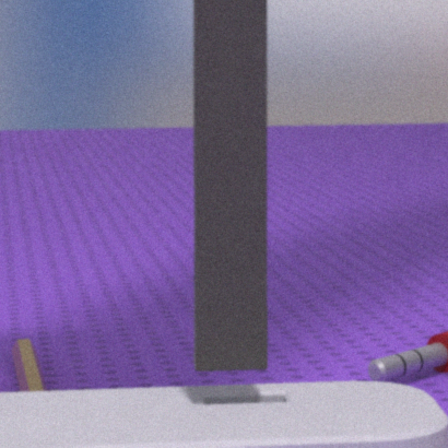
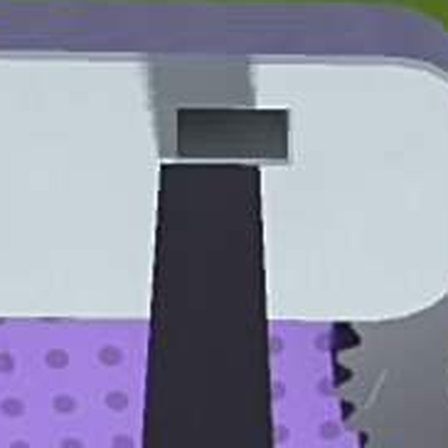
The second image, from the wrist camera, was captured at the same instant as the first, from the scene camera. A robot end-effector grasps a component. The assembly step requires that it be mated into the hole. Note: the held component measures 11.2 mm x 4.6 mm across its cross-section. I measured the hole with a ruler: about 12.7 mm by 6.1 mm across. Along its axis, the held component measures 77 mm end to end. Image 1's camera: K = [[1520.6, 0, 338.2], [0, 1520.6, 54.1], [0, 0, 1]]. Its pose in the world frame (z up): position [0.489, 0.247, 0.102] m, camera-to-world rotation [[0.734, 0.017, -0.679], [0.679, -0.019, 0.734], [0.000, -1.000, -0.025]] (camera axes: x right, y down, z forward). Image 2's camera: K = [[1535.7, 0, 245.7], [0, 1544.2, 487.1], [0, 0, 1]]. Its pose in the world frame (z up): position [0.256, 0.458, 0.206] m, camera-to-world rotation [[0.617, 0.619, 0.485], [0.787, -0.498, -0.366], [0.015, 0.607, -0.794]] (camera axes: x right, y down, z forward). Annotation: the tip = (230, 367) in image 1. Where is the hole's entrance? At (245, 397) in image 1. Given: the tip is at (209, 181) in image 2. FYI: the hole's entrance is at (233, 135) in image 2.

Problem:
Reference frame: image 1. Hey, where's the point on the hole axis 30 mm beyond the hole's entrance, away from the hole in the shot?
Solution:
(245, 208)

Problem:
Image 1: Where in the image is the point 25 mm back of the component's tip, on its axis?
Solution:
(230, 208)

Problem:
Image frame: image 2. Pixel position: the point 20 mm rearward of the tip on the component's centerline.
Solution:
(209, 269)

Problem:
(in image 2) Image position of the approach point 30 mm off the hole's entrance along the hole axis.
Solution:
(235, 265)

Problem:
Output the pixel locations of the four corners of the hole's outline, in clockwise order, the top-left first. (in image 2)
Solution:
(177, 109), (289, 111), (287, 161), (177, 159)

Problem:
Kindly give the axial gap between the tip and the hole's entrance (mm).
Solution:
5.5 mm

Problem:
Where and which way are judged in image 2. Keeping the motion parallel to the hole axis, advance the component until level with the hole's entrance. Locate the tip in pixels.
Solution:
(210, 159)

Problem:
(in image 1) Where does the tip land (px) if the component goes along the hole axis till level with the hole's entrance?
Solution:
(230, 402)

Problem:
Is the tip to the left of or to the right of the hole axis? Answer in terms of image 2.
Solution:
Left

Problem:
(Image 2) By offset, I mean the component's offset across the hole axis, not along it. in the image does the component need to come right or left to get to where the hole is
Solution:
right

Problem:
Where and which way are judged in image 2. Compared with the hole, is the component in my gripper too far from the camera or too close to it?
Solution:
It's too far from the camera.

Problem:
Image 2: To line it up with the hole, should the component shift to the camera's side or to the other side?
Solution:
the camera's side

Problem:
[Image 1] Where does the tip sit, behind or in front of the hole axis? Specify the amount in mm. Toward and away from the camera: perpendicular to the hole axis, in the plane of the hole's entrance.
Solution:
In front, 3.2 mm

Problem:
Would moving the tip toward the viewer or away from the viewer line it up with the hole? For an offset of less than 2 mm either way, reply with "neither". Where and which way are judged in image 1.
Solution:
Away
